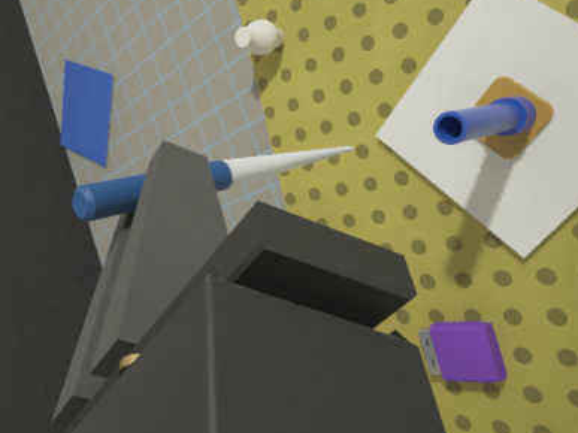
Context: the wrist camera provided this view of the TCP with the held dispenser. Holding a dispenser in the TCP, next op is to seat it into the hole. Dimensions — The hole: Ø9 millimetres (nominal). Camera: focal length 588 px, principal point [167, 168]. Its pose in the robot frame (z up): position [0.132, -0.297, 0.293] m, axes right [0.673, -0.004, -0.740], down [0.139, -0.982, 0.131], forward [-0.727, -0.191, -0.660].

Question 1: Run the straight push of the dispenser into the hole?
Yes. It's lined up and straight, so slide it straight in.
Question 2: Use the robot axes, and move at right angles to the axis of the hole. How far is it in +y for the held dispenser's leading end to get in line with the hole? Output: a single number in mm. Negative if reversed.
0.0
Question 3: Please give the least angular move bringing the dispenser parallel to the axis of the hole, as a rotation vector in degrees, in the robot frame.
[0, 0, 0]
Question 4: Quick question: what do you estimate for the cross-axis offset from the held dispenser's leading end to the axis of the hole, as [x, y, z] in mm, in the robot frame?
[-0.2, 0.0, 0.0]
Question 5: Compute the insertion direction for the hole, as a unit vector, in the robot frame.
[0.00, 0.00, -1.00]
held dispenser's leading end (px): [351, 148]
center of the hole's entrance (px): [449, 128]
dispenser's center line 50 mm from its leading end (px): [236, 172]
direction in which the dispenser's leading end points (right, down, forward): [0.74, -0.13, 0.66]
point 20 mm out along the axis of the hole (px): [424, 133]
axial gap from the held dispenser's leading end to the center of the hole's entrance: 66.7 mm
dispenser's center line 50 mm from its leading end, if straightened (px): [236, 171]
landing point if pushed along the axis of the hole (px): [450, 128]
